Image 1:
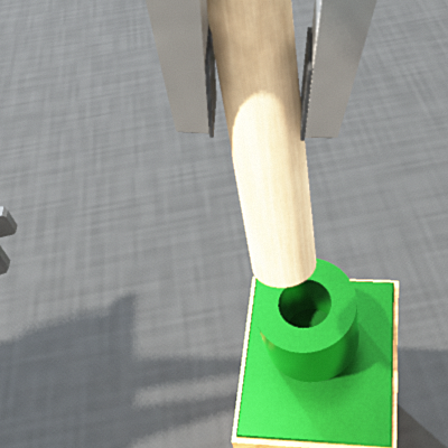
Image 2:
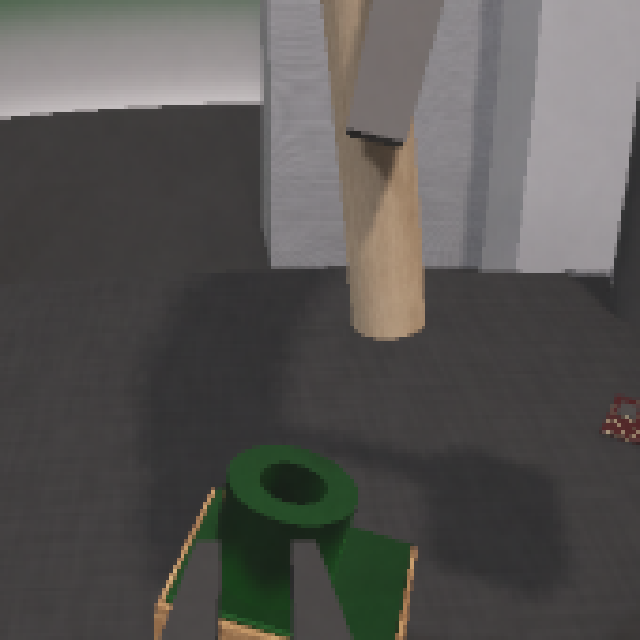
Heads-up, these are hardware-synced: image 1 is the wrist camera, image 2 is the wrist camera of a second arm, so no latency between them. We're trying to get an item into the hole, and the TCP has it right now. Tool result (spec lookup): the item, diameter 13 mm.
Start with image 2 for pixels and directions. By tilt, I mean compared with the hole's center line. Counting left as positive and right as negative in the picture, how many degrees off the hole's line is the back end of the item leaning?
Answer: 17.7°
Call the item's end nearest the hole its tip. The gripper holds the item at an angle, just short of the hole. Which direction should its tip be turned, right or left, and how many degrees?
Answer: Left, 17.7 degrees
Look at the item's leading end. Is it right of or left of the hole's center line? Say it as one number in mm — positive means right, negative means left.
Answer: 9.4
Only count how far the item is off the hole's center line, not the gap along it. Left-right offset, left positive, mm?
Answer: -9.4 mm
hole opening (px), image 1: (304, 303)
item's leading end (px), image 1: (284, 264)
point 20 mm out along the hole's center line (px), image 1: (296, 267)
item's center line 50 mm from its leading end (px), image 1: (253, 37)
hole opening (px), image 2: (293, 483)
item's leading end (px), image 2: (389, 323)
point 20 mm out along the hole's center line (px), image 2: (314, 400)
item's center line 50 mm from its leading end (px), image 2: (367, 47)
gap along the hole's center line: 39.6 mm
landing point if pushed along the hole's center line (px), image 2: (338, 495)
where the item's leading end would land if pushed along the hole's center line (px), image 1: (302, 337)
